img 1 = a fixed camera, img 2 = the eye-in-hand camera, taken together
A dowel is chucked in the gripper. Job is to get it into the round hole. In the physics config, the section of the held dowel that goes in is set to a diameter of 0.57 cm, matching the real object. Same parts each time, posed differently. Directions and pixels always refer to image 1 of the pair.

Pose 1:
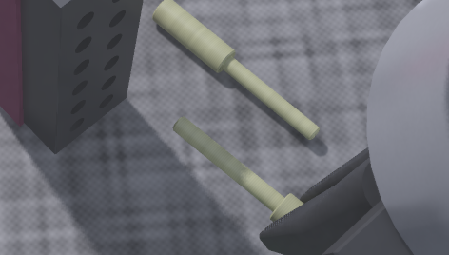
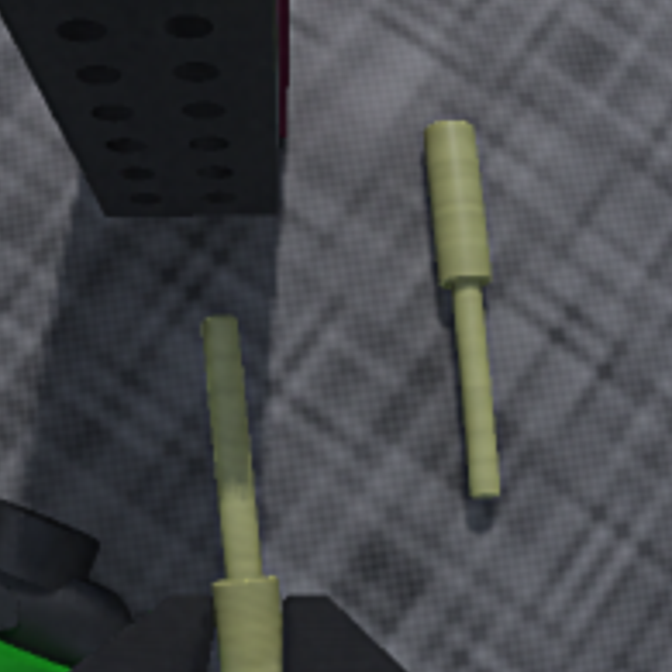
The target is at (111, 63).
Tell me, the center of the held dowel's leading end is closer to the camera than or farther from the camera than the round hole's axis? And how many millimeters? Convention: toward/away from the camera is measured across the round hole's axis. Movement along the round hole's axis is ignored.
1.9 mm farther
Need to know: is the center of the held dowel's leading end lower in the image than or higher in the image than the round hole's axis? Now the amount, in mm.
1.2 mm higher

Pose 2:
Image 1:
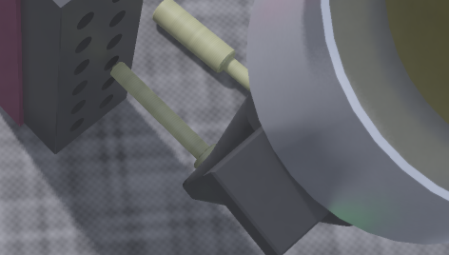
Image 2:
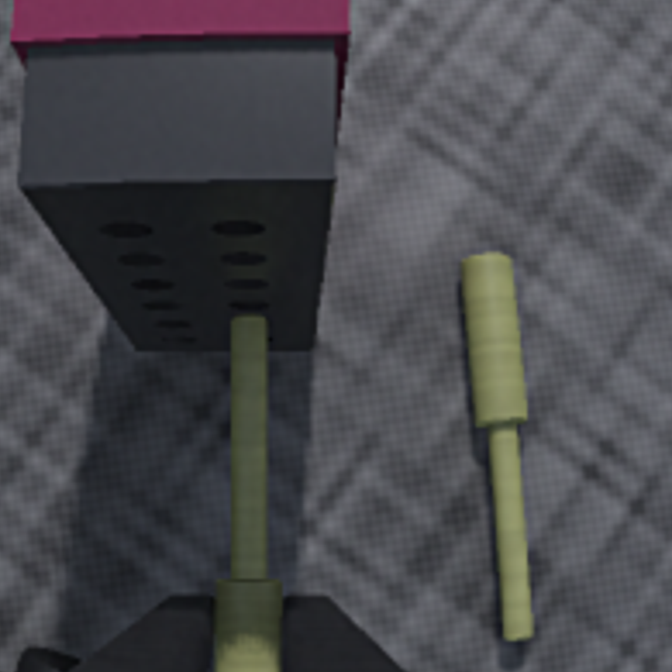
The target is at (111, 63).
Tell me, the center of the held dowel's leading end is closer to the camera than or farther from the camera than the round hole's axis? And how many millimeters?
0.0 mm
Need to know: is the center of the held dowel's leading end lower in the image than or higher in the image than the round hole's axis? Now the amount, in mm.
0.0 mm

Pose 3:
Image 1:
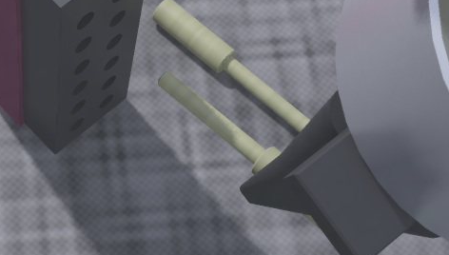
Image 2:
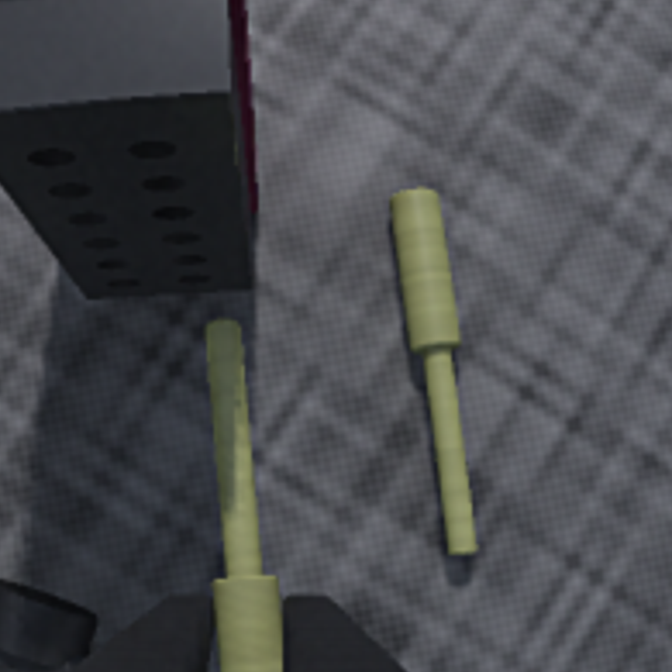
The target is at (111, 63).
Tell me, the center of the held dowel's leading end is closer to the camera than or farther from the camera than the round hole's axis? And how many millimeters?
2.2 mm closer
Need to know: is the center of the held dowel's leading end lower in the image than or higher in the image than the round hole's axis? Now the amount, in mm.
8.2 mm higher

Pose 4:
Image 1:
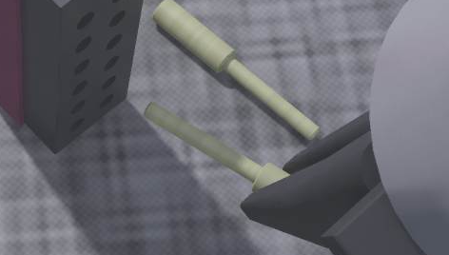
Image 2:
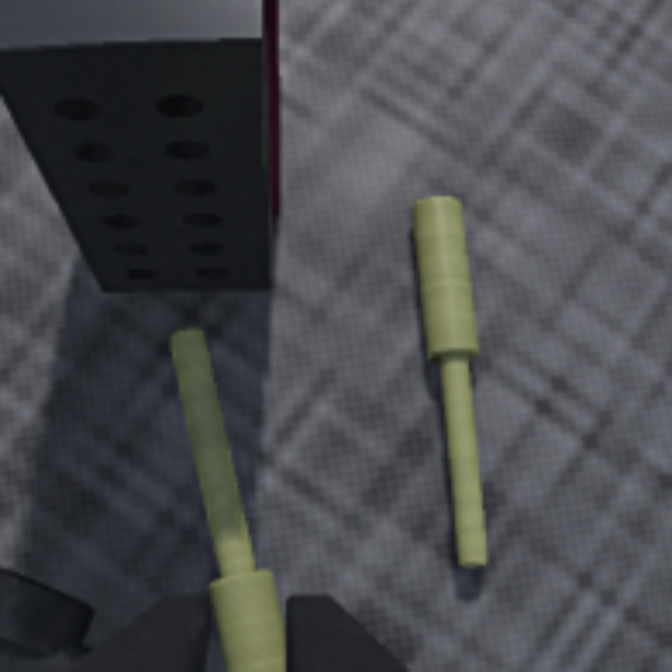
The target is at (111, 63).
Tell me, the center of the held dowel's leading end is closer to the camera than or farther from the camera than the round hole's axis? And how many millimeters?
0.8 mm closer
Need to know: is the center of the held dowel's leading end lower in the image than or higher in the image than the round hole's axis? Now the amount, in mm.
2.2 mm lower

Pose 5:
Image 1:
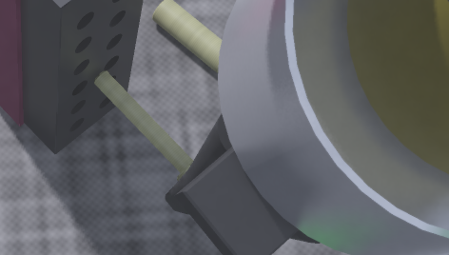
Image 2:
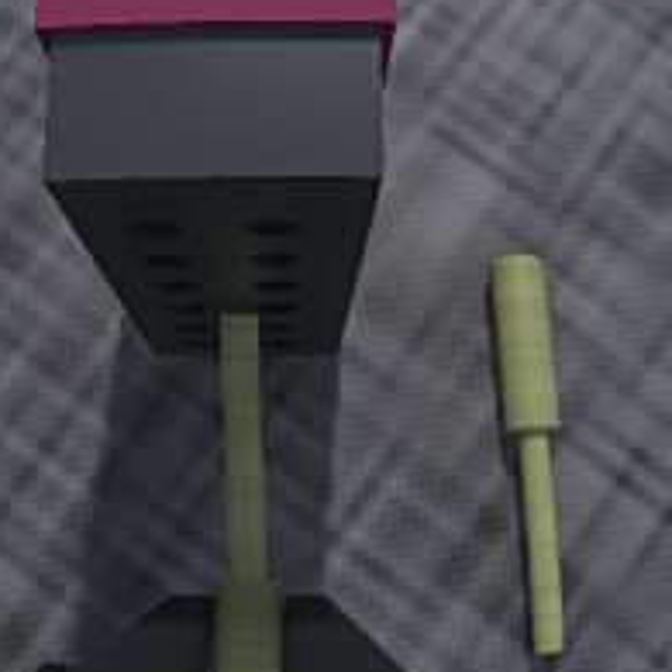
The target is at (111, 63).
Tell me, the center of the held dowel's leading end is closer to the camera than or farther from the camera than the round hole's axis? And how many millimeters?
1.2 mm closer
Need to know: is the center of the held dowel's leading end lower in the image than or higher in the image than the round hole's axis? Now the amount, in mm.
5.7 mm lower
